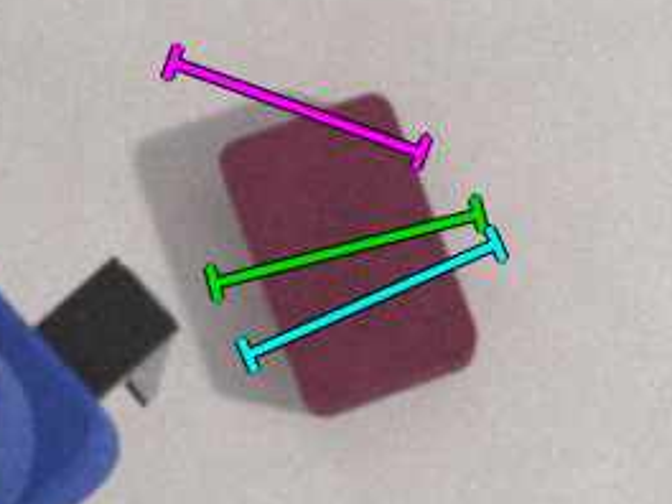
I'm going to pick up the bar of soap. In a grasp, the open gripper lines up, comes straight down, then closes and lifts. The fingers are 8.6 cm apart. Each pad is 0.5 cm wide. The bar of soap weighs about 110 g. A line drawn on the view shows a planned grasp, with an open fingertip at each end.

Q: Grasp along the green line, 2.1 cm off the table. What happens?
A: It's held firmly, and lifts cleanly.
